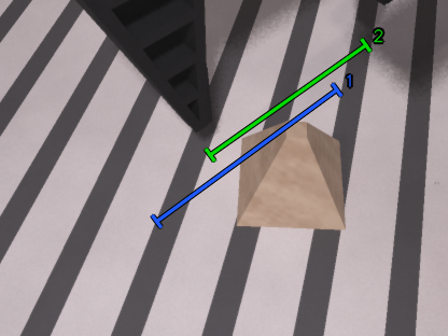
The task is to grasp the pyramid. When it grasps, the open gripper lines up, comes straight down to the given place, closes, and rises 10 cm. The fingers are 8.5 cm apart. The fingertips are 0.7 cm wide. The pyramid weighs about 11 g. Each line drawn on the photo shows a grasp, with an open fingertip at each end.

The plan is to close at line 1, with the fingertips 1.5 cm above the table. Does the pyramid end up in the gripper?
No
